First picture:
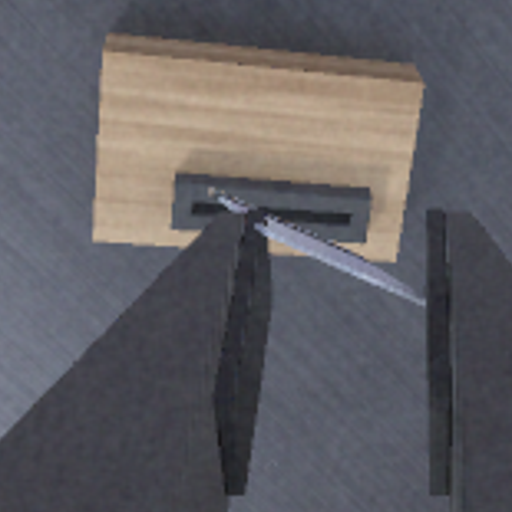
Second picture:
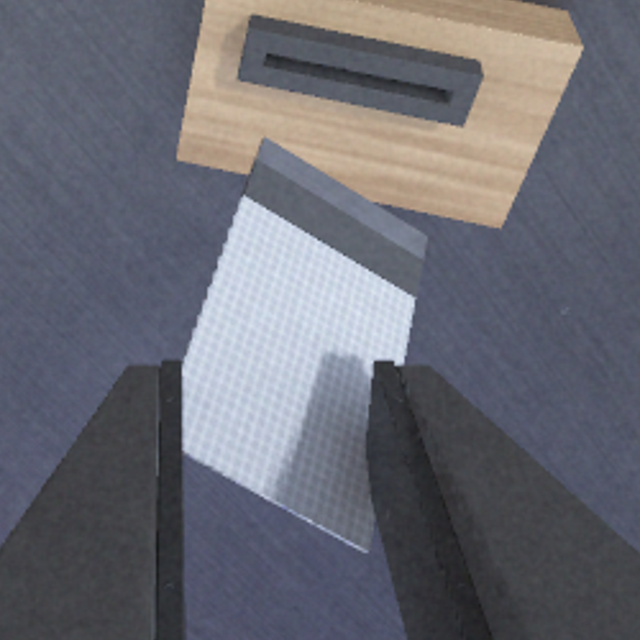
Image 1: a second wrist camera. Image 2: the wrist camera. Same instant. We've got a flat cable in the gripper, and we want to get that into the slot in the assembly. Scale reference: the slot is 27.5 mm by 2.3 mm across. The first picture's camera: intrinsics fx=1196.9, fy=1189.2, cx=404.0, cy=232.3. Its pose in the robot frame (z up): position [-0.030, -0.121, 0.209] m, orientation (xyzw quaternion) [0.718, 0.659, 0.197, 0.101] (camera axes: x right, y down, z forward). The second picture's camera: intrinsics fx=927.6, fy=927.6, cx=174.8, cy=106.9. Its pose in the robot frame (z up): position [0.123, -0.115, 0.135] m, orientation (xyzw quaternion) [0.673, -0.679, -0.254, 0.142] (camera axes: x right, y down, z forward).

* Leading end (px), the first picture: (283, 224)
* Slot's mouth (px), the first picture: (272, 214)
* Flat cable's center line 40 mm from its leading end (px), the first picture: (354, 271)
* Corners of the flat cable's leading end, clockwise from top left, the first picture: (210, 187), (356, 253), (353, 259), (207, 193)
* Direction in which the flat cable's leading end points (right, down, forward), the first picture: [-0.32, -0.16, 0.93]
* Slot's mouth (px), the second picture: (357, 79)
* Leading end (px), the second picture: (345, 189)
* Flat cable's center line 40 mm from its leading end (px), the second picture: (269, 475)
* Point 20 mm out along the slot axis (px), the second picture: (359, 159)
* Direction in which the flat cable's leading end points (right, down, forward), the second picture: [0.32, -0.70, 0.64]
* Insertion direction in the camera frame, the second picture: [0.15, -0.54, 0.83]
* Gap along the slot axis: 18.3 mm
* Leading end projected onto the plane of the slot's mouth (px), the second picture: (345, 114)
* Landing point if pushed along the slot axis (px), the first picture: (277, 181)
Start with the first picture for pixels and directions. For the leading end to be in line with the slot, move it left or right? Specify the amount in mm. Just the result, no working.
Left, 1.6 mm
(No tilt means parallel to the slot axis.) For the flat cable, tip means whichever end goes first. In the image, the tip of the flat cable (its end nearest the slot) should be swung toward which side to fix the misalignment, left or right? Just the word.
right
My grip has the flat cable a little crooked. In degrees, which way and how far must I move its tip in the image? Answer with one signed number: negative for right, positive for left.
-11°
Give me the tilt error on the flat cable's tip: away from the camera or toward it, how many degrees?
Away from the camera, 13°
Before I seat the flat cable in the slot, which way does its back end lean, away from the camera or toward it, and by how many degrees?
Toward the camera, by 13 degrees.
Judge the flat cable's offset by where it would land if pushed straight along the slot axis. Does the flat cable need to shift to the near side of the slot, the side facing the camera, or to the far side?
far
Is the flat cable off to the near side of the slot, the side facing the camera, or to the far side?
near
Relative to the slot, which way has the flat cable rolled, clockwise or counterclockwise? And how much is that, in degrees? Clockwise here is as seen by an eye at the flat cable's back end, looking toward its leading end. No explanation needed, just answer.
Clockwise, 22 degrees
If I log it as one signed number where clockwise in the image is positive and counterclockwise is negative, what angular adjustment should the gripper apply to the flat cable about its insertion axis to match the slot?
-22°
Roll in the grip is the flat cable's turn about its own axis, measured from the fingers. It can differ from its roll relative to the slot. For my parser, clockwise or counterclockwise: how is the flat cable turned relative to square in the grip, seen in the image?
clockwise
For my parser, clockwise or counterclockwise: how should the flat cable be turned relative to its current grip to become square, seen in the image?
counterclockwise
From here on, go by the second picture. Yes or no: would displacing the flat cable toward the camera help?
Yes
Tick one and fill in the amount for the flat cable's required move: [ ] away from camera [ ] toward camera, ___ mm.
Toward camera, 5.9 mm
